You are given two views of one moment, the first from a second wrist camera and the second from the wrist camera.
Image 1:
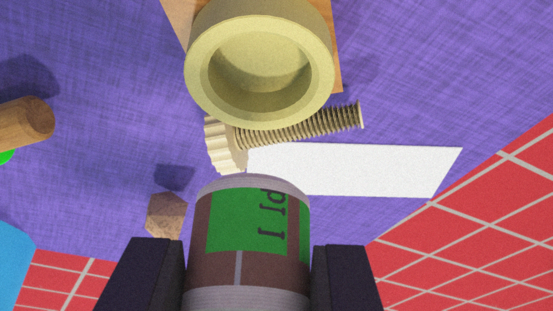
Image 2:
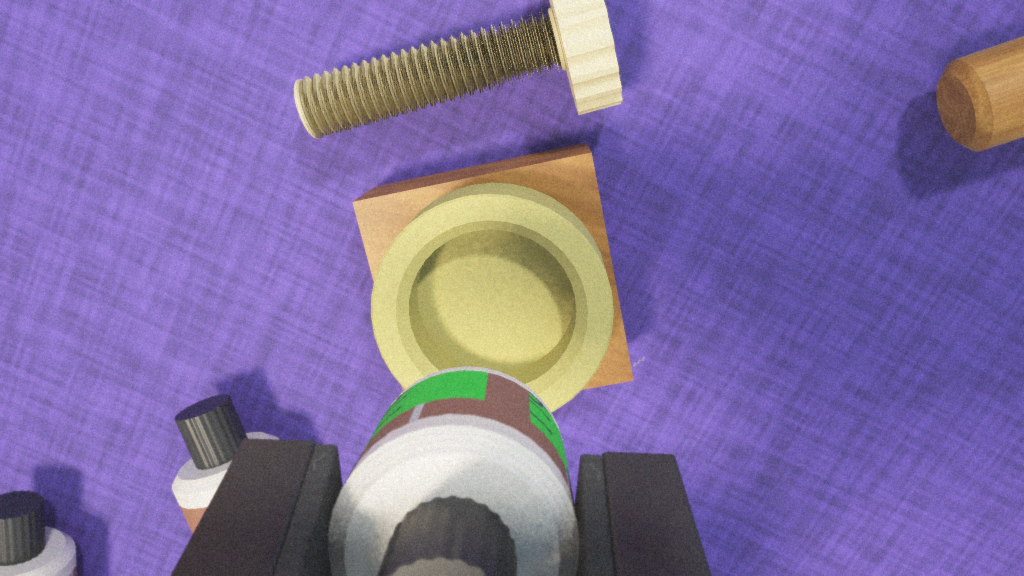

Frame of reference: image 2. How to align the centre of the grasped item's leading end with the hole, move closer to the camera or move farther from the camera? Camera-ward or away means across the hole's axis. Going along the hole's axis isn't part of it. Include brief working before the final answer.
Image 2: leading end at [469, 454], hole at [491, 315]
Image 1: leading end at [253, 194], hole at [259, 81]
Let g be the gap along the axis, d the offset away from image 2's camera, and s the offset to the right in image 2
s ≈ 1.2 mm
In image 2 it looks 18.0 mm out along the axis: 0.31 g + 0.95 d - 0.01 s = 18.0
In image 1 it looks 24.2 mm out along the axis: 0.67 g - 0.74 d - 0.1 s = 24.2
Solving: g = 42.1 mm, d = 5.2 mm
Final answer: Closer
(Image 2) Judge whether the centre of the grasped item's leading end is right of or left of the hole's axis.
Right
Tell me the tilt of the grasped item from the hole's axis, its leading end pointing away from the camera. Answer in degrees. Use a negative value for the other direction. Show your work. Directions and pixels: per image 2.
Leading end at [469, 454]
20 mm back along its center line: [458, 521]
If it were straight, that would be at [451, 546]
The difference has a component of 24.4 px closer to the camera
At about 8.51 px/mm, that's 24.4 / 8.51 = 2.9 mm
Its back end leans asin(2.9 / 20) = 8° that way, so its leading end points farther from the camera
Final answer: 8
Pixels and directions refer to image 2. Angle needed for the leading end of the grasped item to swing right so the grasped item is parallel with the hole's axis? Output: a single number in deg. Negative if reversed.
0
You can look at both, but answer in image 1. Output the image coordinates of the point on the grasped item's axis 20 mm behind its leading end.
[247, 288]
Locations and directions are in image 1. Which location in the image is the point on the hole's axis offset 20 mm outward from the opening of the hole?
[258, 133]
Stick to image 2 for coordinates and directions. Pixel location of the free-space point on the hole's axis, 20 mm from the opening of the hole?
[482, 355]
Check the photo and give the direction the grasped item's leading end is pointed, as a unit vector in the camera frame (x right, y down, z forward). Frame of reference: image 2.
[0.00, -0.13, 0.99]
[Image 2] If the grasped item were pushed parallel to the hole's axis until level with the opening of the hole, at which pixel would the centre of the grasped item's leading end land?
[492, 343]
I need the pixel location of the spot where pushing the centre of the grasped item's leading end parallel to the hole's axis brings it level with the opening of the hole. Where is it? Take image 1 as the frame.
[258, 67]
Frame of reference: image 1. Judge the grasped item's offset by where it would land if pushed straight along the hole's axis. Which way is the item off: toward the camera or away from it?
Toward the camera, 5.3 mm.
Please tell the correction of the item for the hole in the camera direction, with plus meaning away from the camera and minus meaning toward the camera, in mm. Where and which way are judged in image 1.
+5.3 mm
